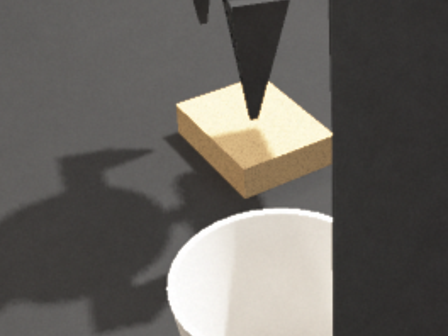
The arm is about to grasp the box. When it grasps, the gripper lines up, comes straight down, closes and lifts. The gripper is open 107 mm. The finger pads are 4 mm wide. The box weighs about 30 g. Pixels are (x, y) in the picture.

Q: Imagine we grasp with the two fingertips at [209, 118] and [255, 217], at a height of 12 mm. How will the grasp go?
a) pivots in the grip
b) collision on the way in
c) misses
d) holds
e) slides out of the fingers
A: b
